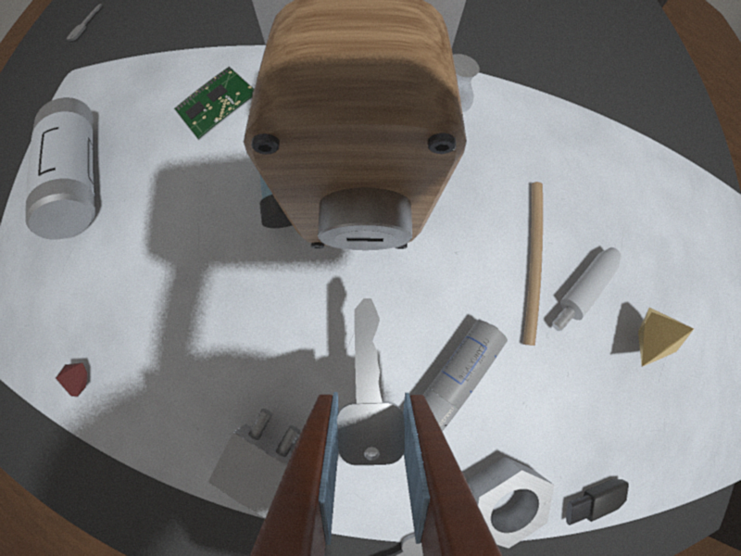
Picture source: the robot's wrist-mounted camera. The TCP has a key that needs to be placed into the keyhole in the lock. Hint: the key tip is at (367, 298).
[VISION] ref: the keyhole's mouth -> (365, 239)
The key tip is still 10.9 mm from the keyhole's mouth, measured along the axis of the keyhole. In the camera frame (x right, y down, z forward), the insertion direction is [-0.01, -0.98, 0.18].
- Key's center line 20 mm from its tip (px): (369, 372)
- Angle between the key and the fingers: 66 deg
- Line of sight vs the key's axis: 84 deg
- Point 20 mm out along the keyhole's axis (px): (365, 332)
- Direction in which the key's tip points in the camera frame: [-0.03, -0.98, 0.18]
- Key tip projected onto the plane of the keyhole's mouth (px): (367, 259)
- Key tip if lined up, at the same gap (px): (364, 289)
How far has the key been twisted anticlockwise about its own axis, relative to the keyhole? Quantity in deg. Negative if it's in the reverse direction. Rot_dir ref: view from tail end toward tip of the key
0
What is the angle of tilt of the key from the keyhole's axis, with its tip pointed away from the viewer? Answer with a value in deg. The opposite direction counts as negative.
0
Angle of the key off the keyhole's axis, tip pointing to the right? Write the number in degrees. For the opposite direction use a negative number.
-1
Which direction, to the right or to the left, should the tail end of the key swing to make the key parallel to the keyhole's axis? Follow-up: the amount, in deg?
1 deg left
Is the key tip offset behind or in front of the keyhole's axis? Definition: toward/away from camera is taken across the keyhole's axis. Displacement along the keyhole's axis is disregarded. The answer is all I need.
Behind
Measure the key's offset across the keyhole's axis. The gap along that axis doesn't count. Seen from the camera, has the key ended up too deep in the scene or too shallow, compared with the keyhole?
Too deep
